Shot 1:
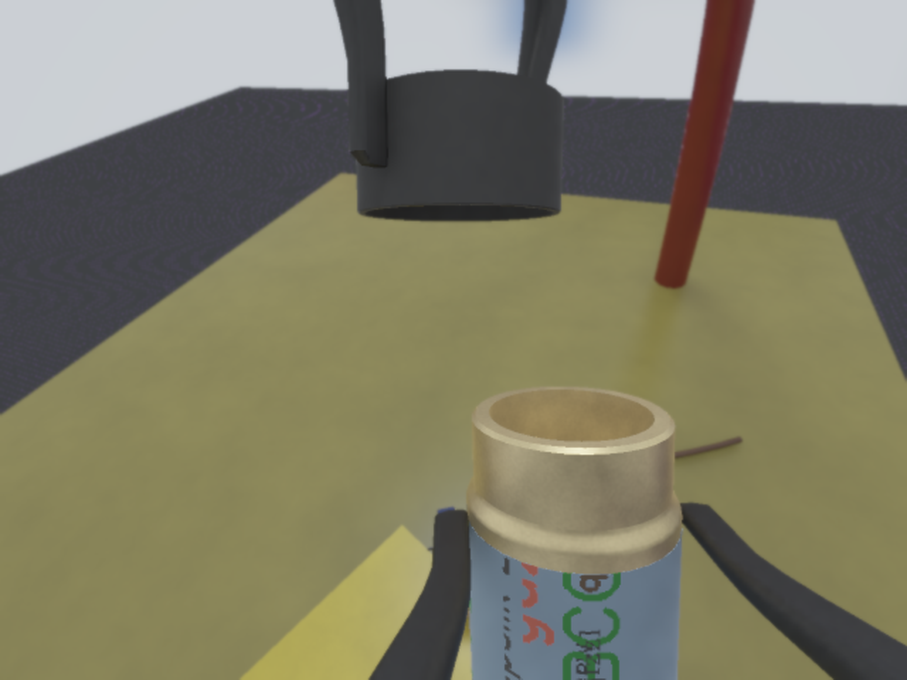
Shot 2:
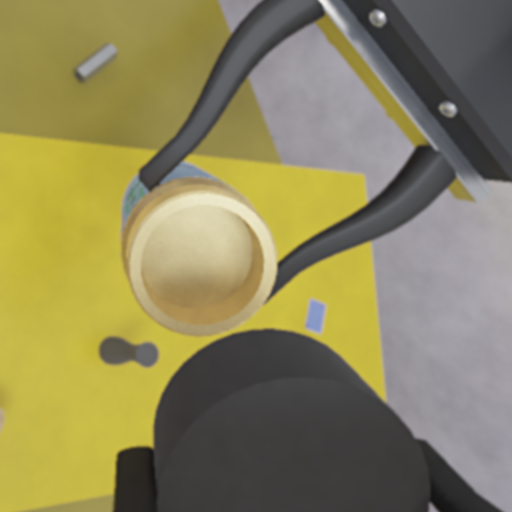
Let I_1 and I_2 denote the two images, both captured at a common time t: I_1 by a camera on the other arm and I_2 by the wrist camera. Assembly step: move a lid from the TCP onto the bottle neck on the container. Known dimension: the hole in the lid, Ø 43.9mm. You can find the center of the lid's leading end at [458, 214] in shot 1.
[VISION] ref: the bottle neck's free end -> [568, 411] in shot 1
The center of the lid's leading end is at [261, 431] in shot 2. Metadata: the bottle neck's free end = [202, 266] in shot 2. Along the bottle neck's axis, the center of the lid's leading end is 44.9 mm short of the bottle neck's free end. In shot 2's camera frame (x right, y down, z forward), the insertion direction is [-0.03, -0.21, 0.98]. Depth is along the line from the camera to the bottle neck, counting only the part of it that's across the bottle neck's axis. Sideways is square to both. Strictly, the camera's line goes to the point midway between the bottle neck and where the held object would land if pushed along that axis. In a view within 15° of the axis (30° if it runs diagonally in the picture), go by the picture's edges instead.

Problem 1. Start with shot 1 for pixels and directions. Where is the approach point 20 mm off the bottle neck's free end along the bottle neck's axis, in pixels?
[568, 323]
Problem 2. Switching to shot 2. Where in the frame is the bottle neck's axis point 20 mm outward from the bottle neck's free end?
[214, 286]
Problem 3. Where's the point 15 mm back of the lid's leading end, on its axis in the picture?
[280, 474]
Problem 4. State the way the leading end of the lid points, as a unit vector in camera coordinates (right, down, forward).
[-0.01, -0.18, 0.98]
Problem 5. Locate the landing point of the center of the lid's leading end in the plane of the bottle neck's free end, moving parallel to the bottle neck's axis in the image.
[223, 347]
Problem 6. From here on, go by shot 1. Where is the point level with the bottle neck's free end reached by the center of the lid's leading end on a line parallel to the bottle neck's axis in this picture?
[464, 399]
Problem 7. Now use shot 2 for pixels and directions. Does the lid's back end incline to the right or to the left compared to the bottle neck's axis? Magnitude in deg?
0°
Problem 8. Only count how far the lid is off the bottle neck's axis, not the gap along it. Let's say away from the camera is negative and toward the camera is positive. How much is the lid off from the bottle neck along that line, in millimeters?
-25.4 mm
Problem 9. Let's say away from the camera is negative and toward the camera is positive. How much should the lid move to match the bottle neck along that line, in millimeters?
+25.4 mm
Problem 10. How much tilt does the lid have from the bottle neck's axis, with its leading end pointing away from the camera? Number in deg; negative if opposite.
+2
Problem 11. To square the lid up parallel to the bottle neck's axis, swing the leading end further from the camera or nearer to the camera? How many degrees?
2° nearer
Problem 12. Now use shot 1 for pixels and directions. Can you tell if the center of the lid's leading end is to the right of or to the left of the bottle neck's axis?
left
